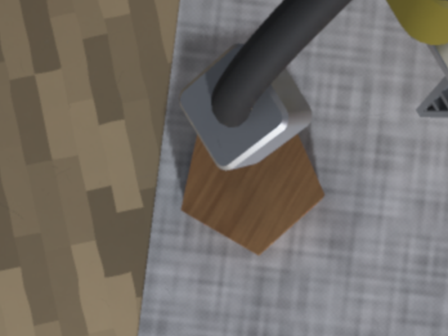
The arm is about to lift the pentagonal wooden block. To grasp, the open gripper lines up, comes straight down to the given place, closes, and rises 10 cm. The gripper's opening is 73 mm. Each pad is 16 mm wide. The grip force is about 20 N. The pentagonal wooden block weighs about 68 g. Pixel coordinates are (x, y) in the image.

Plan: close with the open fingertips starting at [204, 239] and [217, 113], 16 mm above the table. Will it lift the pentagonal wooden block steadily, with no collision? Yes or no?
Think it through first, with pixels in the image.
Way in: clear.
The fingers overlap it by 11 mm from their tips.
Width at the pads: 62 mm
Once gripped, the pads press on it about 20° from head-on.
Weight: about 68 g
Center of mass: [251, 182], 23 mm horizontally from the middle of where it's gripped
The pads can hold that.
Answer: Yes
